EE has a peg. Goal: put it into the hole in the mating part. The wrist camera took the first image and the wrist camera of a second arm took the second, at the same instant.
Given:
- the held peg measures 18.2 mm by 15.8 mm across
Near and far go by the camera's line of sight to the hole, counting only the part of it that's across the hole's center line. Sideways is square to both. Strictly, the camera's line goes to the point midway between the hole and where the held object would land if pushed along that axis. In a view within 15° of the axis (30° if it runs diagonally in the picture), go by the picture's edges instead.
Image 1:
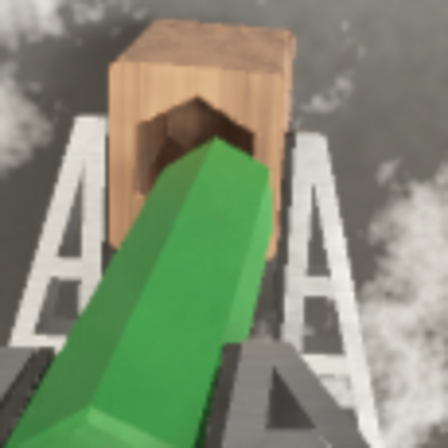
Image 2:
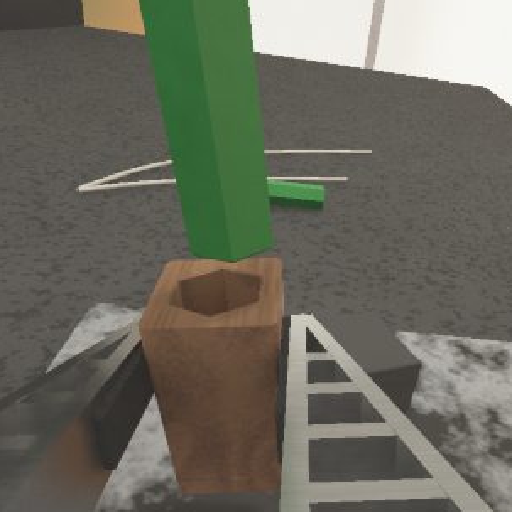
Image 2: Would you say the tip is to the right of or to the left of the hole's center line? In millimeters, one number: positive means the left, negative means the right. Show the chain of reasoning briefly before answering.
Tip at (233, 244), hole at (216, 289)
Gap along the axis ≈ 11.0 mm
Pushed straight in, it lands at (238, 292)
Its miss has a component of 21.5 px to the right
Scale that way ≈ 4.77 px/mm
Offset = 21.5 / 4.77 = 4.5 mm
So: -4.5
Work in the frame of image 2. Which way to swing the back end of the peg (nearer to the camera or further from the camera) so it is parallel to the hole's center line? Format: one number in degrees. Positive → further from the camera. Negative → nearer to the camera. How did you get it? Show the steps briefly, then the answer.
If it were straight, the peg would be seen about 67° from end-on
It's seen about 65° from end-on
Its back end leans 67 - 65 = 2° nearer to the camera, so its tip points further from the camera
So: 2
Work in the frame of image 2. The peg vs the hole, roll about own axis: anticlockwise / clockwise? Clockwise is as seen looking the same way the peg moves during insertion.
Anticlockwise
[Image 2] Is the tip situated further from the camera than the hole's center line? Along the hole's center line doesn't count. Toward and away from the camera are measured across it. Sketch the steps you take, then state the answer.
Image 2: tip at (233, 244), hole at (216, 289)
Image 1: tip at (219, 196), hole at (195, 164)
Let g be the gap along the axis, d the offset away from image 2's camera, and s the offset to the right in image 2
s ≈ 4.5 mm
In image 2 it looks 8.5 mm out along the axis: 0.88 g + 0.47 d - 0.01 s = 8.5
In image 1 it looks 2.9 mm out along the axis: 0.26 g - 0.83 d - 0.49 s = 2.9
Solving: g = 11.1 mm, d = -2.7 mm
So: No
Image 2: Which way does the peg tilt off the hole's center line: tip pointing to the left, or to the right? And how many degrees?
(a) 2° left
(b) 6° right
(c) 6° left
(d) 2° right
d
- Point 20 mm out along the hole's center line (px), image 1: (180, 198)
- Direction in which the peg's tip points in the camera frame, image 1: [0.02, -0.44, 0.90]
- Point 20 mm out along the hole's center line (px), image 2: (203, 198)
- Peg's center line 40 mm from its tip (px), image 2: (197, 7)
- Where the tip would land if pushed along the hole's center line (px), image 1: (225, 177)
